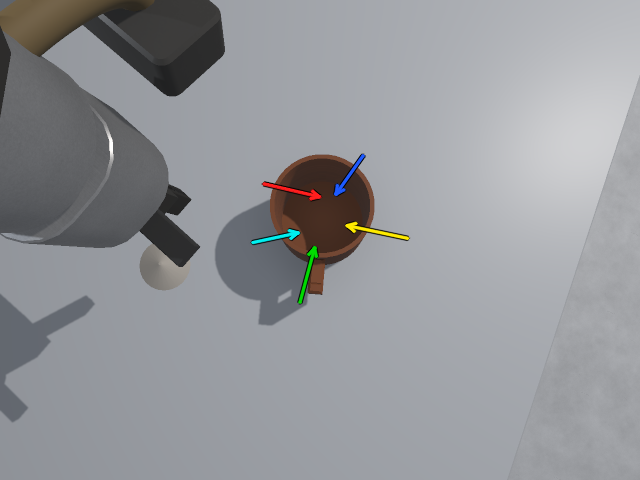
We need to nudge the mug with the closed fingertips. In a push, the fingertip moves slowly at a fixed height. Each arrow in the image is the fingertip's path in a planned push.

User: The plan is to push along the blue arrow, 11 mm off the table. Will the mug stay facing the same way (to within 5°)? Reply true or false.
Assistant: true
